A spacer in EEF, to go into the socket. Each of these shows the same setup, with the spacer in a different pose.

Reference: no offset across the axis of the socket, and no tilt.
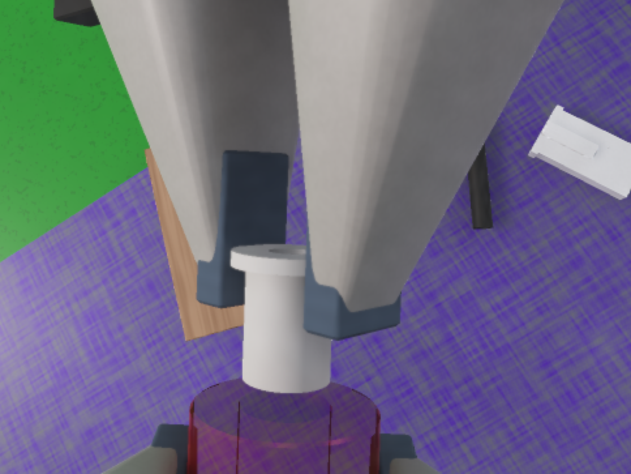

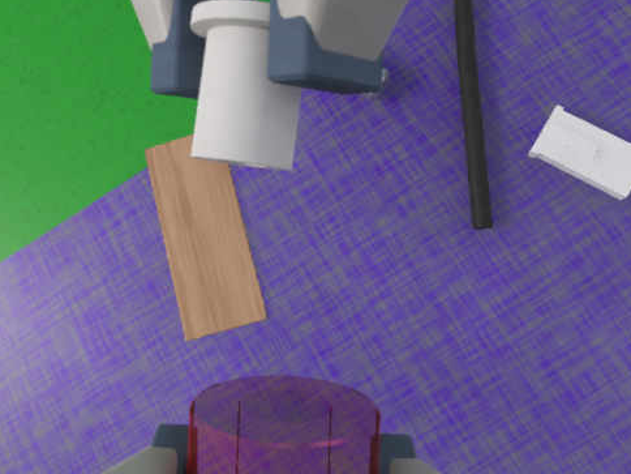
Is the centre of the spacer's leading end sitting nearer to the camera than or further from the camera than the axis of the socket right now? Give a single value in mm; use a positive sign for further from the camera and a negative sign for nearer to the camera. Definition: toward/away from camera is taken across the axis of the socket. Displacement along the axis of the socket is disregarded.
-11.8
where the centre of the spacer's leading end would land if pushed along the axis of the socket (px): (231, 439)
